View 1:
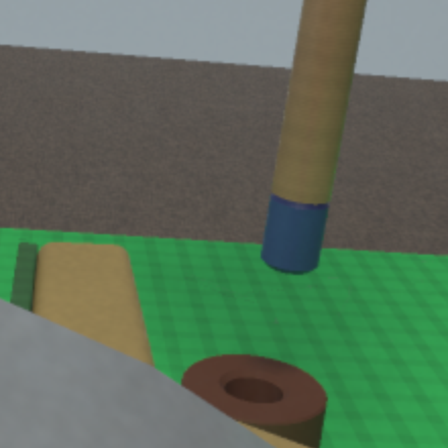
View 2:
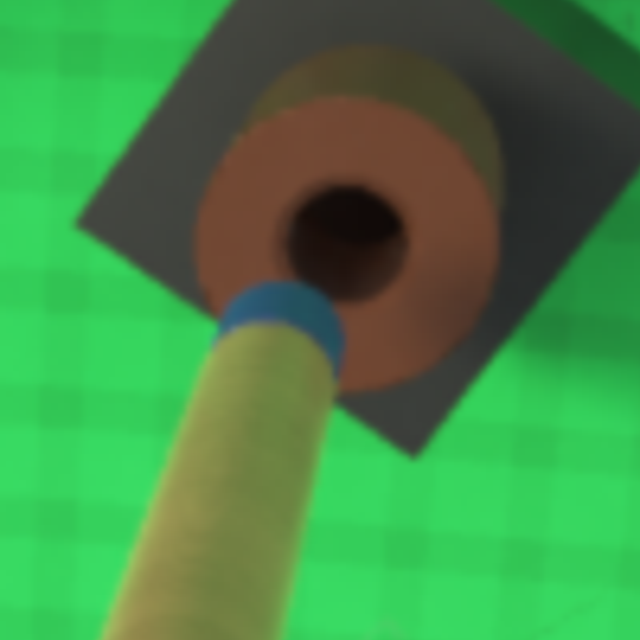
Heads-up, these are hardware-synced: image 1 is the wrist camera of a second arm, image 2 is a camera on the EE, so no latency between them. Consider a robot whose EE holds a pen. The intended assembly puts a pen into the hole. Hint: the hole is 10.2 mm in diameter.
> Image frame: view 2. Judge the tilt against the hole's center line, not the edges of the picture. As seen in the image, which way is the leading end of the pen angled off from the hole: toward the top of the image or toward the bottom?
top
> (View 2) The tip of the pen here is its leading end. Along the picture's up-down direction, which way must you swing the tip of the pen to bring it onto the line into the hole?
Downward
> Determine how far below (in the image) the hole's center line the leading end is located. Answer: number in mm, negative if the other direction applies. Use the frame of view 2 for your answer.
1.7
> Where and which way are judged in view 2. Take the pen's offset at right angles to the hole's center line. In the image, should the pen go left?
No
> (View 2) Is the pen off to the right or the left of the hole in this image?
The left
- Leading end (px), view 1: [288, 265]
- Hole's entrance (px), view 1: [254, 385]
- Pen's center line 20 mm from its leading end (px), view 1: [309, 147]
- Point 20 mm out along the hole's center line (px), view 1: [269, 277]
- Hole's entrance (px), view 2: [346, 247]
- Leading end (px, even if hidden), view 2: [281, 338]
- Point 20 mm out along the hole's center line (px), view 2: [329, 304]
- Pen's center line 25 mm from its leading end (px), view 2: [250, 443]
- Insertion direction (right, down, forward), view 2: [-0.05, -0.45, 0.89]
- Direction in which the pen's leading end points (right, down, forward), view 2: [-0.05, -0.47, 0.88]
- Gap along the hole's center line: 23.5 mm
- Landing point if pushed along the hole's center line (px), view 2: [306, 269]
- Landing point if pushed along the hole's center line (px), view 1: [269, 395]
